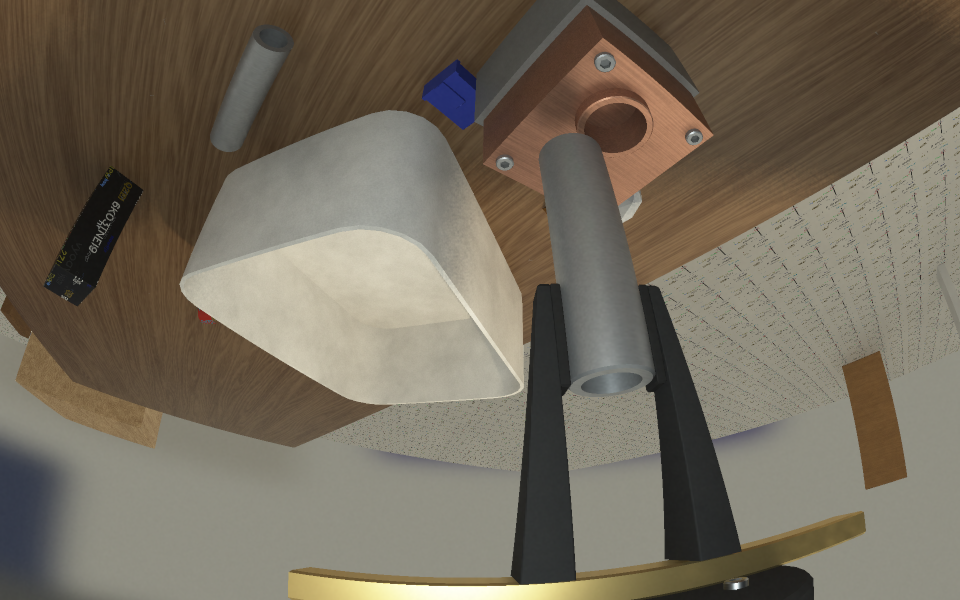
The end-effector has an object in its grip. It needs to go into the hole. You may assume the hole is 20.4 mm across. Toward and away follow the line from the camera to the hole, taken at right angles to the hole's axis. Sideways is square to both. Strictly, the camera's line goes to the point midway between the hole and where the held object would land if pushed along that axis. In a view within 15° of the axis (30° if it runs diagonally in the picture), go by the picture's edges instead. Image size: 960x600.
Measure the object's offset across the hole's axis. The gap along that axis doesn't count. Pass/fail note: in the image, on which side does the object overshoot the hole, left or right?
Left
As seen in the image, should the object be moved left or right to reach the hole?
Right
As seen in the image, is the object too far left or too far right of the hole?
Too far left
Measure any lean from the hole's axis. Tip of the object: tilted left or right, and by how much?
Left by 2°
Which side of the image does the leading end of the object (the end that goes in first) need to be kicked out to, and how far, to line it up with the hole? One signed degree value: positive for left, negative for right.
-2°
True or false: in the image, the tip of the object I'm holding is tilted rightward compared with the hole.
False
